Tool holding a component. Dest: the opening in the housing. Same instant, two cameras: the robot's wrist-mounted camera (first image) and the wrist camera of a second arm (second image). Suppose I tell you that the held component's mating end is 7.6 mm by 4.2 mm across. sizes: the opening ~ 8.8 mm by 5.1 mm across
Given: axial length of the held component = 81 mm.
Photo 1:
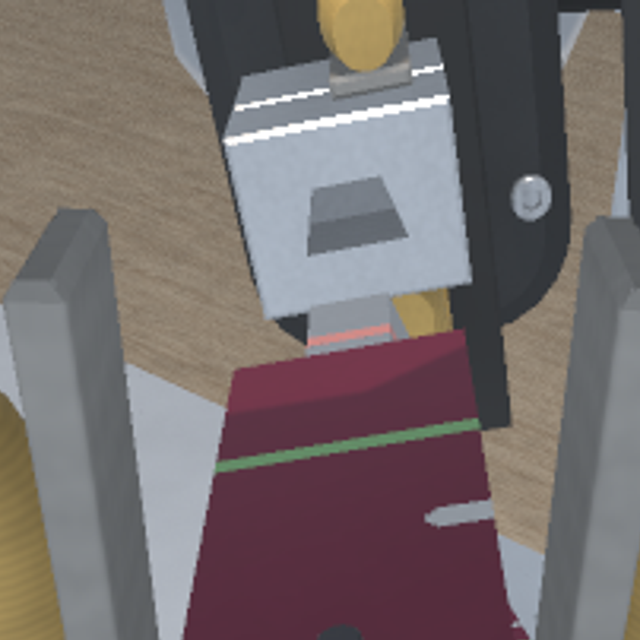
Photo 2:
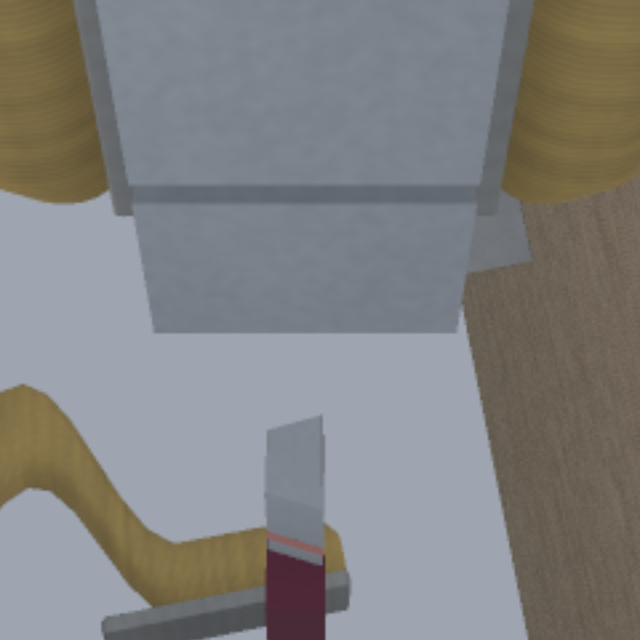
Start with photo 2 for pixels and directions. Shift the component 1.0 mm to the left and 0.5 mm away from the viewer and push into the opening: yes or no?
No. That move goes the wrong way. Move the component 1.0 mm to the right and 0.5 mm away from the viewer. Then slide it straight in.
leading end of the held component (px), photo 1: x=355, y=329
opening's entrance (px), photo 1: x=352, y=215
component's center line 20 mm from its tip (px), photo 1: x=353, y=473
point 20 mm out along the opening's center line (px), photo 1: x=350, y=302
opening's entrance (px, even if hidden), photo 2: x=306, y=195
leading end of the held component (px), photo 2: x=294, y=460
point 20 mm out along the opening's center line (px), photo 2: x=307, y=393
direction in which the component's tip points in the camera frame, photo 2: [0.00, -0.75, -0.66]
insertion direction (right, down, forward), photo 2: [0.00, -0.75, -0.66]
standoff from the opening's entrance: 27.9 mm
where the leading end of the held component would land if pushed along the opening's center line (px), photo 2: x=288, y=203
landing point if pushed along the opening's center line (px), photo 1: x=356, y=201

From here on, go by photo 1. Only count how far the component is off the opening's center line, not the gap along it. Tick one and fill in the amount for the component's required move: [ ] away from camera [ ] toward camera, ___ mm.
Away from camera, 1.1 mm

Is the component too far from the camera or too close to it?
Too close to the camera, by 1.1 mm.
